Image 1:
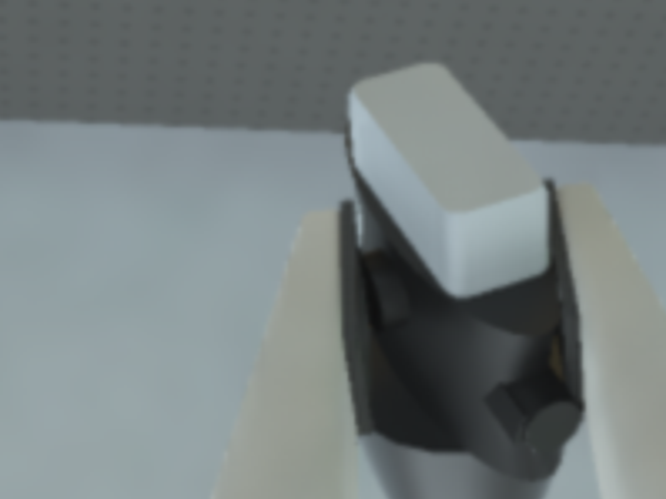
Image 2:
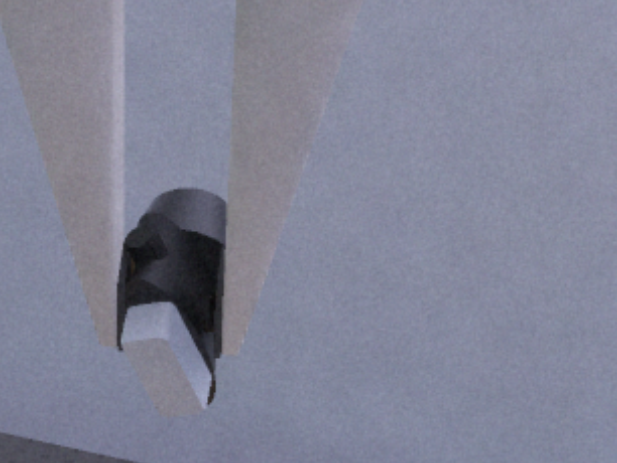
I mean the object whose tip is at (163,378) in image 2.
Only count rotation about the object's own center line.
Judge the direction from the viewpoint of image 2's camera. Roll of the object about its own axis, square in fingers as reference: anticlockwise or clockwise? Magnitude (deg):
Anticlockwise, 21 degrees
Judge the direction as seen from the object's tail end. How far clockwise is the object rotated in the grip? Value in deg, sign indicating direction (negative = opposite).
21
